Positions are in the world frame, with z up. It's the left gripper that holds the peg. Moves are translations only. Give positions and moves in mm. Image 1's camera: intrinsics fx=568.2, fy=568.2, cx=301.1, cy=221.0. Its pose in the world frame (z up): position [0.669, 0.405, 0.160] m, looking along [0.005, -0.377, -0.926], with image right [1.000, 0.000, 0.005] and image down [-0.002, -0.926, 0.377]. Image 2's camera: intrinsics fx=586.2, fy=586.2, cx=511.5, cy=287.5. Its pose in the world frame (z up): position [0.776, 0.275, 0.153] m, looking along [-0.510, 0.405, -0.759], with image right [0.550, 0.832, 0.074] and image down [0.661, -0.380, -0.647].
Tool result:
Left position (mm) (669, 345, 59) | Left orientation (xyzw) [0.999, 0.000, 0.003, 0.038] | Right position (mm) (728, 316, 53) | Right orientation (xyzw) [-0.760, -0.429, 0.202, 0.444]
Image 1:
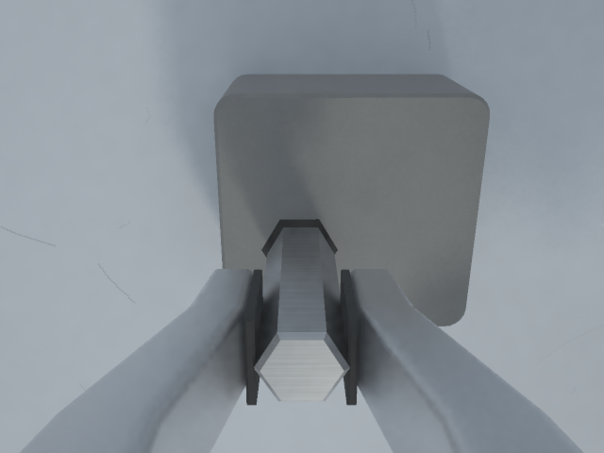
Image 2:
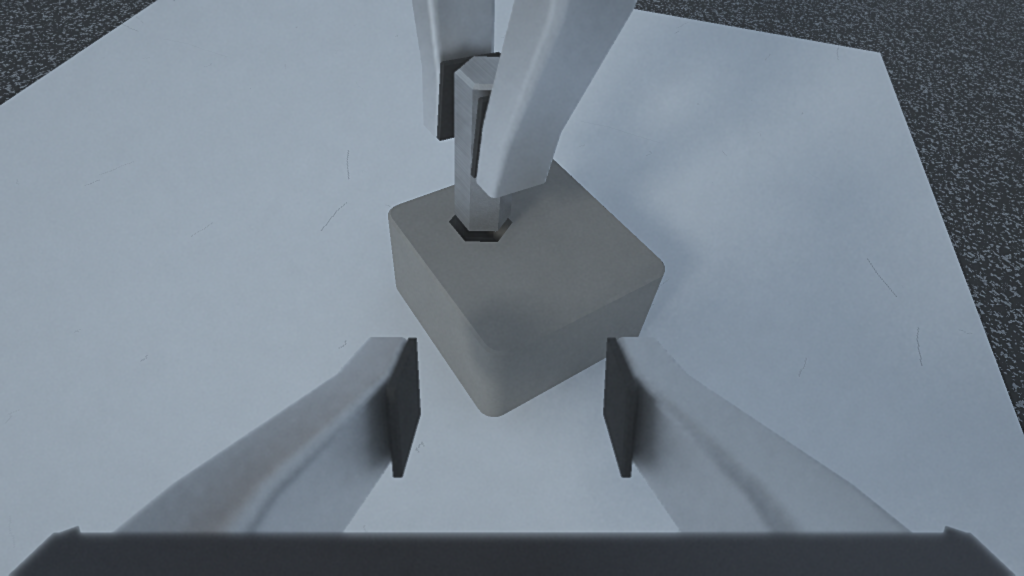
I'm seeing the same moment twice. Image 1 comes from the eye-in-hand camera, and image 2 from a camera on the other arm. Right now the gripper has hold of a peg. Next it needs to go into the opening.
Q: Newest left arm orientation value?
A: [0.999, 0.000, 0.003, 0.038]
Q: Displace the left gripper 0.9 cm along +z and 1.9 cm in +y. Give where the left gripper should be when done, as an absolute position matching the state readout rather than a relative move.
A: (669, 364, 68)
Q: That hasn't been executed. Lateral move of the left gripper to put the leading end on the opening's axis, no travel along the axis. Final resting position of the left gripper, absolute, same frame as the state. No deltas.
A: (669, 345, 59)
